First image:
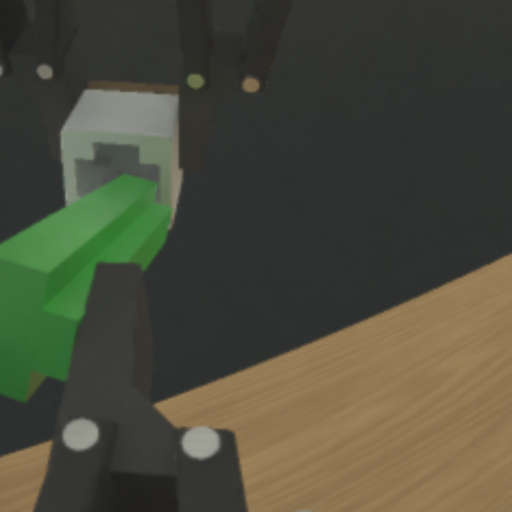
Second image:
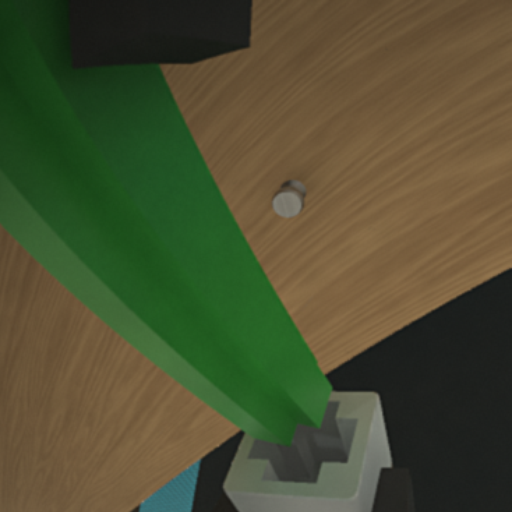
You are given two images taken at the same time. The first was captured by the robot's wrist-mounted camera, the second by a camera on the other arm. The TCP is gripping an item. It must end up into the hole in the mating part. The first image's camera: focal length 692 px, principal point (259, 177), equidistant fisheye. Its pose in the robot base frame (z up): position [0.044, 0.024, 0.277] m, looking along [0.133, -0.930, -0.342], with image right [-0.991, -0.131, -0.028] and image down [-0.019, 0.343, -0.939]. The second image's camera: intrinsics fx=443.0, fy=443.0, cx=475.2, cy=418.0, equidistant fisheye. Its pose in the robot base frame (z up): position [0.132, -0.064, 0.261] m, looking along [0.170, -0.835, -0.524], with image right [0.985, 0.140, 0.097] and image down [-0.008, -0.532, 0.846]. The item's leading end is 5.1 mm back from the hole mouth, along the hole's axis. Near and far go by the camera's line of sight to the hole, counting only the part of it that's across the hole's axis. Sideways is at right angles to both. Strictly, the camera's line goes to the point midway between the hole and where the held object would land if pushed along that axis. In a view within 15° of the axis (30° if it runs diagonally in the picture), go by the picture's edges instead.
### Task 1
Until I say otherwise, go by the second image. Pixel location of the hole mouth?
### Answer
(302, 438)
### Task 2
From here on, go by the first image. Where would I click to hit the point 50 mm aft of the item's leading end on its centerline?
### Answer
(87, 255)
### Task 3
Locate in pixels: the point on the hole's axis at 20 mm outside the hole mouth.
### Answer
(102, 222)
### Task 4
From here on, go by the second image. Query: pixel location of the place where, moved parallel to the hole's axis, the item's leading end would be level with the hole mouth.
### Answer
(290, 414)
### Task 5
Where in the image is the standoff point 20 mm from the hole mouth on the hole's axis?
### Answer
(277, 371)
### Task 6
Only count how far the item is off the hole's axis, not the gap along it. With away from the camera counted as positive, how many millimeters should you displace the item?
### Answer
-9.3 mm
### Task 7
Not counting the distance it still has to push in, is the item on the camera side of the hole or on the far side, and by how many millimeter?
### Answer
On the far side, 9.3 mm.
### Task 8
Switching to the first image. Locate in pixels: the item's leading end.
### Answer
(132, 214)
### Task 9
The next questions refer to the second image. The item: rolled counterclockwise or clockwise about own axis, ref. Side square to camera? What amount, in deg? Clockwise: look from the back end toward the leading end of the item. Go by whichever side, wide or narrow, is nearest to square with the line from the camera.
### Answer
counterclockwise, 30 degrees
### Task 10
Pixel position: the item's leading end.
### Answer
(285, 399)
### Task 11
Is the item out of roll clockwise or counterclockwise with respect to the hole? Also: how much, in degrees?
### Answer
clockwise, 10 degrees
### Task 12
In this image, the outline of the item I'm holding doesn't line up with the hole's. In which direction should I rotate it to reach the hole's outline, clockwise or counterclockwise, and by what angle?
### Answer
Counterclockwise, 10°.
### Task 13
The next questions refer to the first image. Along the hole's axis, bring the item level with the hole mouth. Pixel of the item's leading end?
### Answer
(135, 204)
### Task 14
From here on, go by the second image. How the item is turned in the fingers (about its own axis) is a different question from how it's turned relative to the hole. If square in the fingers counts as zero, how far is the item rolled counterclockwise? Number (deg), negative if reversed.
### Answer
-14
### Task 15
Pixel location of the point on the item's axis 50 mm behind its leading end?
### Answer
(174, 272)
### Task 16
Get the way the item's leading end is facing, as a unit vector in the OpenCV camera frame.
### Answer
[-0.04, 0.32, 0.95]
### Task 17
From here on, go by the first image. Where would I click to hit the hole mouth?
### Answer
(117, 181)
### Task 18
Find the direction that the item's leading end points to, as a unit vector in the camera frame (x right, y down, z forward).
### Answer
[0.02, -0.12, 0.99]
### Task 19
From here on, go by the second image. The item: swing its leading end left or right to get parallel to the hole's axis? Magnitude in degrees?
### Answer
left, 11 degrees
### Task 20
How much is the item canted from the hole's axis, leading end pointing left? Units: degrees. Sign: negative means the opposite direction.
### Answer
-11
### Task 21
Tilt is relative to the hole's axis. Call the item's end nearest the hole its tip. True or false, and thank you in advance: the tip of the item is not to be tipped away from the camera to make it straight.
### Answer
True
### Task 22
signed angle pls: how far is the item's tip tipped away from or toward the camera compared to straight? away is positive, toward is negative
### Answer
+22°
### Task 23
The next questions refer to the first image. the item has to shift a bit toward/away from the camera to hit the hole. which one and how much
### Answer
toward, 5.8 mm
